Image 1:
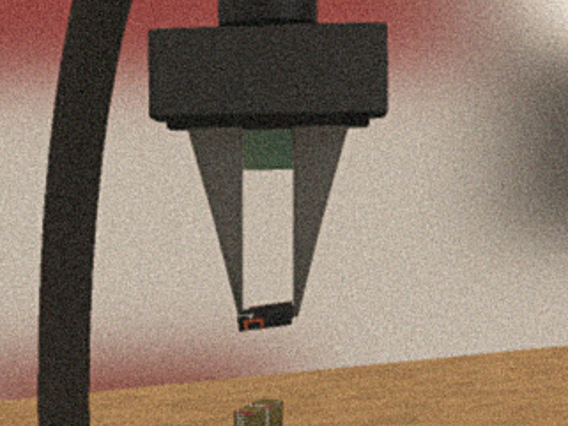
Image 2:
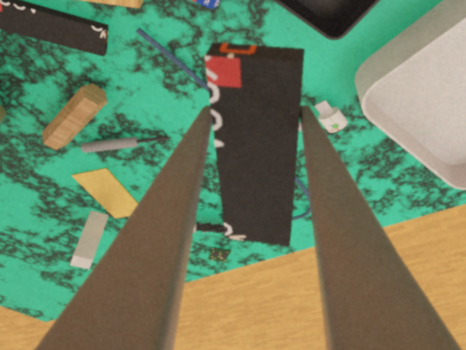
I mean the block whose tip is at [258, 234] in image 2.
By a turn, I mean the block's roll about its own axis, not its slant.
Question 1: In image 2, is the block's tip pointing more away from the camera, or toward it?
Away
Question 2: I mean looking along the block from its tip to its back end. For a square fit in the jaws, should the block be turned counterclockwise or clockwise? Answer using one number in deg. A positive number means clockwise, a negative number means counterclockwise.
+8.3
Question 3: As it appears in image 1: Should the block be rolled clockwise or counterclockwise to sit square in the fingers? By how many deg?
8.3° clockwise
